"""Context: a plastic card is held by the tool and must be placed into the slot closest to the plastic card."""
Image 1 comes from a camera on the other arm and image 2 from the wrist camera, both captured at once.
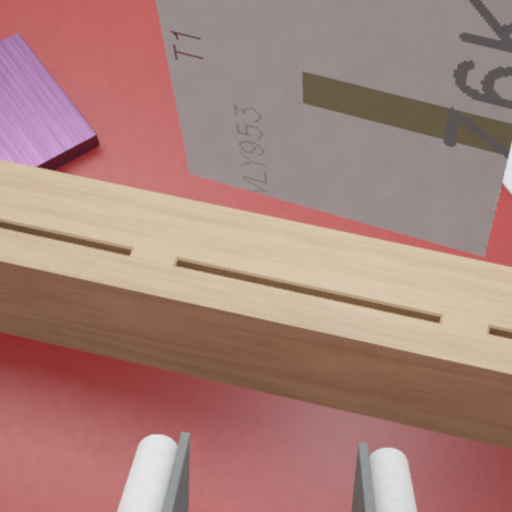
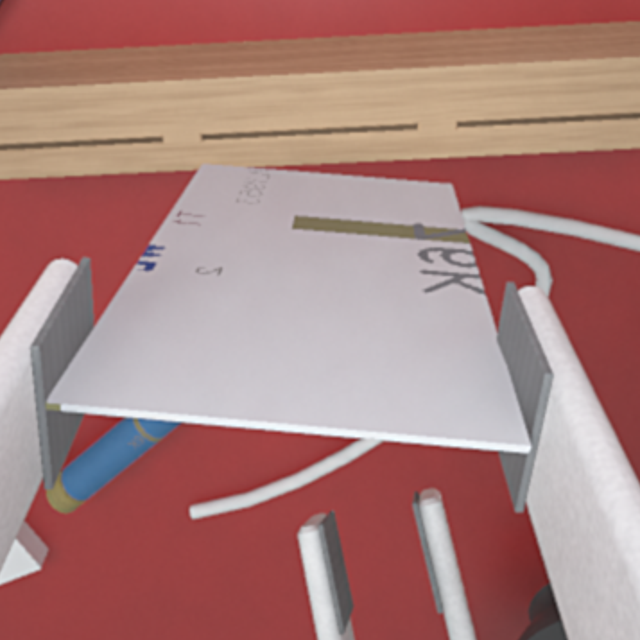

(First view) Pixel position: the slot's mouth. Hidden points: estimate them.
x=306, y=290

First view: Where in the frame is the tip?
x=332, y=213

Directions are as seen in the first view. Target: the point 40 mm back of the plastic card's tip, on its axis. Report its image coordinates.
x=333, y=30

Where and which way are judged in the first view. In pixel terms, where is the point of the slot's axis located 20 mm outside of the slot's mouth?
x=307, y=236

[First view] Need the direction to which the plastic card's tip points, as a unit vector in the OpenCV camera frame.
[0.02, 0.53, 0.85]

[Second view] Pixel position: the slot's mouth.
x=309, y=132

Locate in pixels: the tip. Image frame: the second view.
x=326, y=175

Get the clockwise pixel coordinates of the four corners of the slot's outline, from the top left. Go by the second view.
x=204, y=135, x=414, y=124, x=414, y=130, x=204, y=140

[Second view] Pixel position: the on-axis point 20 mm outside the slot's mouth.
x=307, y=162

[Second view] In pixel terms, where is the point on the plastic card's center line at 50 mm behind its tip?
x=309, y=280

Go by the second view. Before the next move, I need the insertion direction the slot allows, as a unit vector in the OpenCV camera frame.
[0.00, -0.39, 0.92]

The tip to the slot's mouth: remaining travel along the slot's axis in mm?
28.9 mm

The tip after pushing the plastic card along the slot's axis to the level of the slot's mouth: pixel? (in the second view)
x=326, y=130

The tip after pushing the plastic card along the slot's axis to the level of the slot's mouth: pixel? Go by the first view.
x=328, y=293

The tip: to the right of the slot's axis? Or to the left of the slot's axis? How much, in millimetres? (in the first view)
right, 4.3 mm

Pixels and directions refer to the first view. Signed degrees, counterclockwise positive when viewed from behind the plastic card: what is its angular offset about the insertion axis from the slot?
-6.9

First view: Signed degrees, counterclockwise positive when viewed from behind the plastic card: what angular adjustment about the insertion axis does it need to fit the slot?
+6.9

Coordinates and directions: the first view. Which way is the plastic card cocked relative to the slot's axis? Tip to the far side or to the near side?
near side

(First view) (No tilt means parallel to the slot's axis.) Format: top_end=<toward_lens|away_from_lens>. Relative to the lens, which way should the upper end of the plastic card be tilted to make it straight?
top_end=toward_lens

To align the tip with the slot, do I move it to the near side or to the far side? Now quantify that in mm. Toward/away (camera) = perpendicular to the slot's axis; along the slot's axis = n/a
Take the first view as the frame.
far side, 0.5 mm
